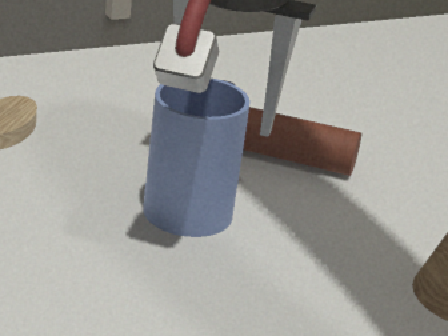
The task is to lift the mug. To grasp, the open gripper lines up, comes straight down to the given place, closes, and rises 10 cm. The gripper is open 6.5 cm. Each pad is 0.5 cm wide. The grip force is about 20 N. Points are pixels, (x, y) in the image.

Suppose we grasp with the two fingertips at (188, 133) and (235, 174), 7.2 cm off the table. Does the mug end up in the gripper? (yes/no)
yes
